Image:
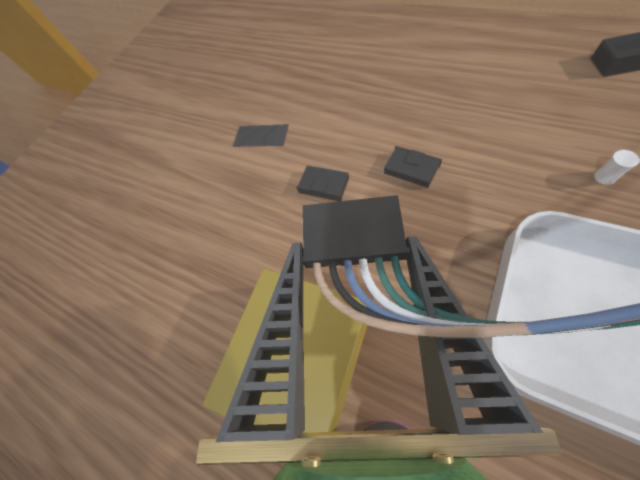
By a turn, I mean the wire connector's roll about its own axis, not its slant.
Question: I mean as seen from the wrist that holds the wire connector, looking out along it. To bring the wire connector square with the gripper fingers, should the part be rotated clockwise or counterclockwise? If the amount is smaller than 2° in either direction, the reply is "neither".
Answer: Clockwise
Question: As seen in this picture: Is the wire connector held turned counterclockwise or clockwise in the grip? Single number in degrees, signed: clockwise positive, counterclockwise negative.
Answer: -5
